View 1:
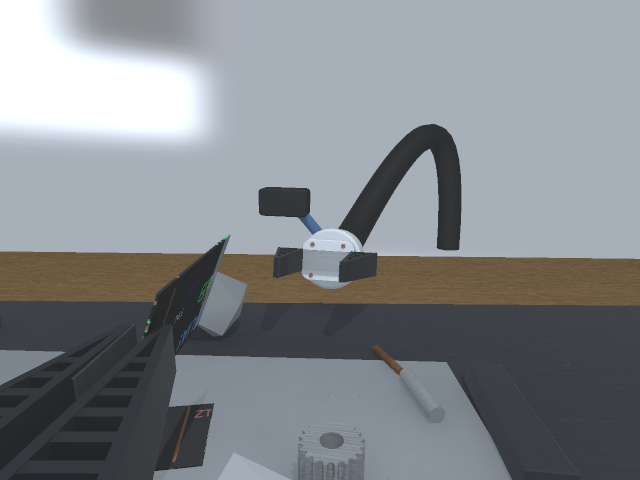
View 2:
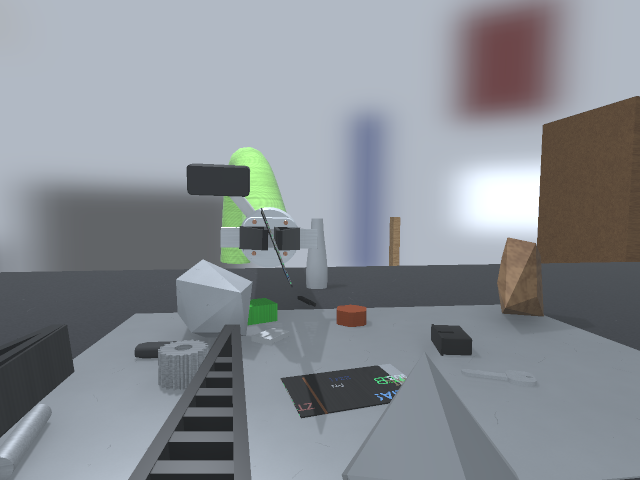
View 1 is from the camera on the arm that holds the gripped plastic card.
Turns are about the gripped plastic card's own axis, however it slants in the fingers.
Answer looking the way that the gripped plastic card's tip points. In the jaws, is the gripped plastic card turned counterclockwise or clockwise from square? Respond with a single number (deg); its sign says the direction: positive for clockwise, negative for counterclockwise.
22
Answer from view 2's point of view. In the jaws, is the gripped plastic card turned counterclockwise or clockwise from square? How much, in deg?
22° counterclockwise
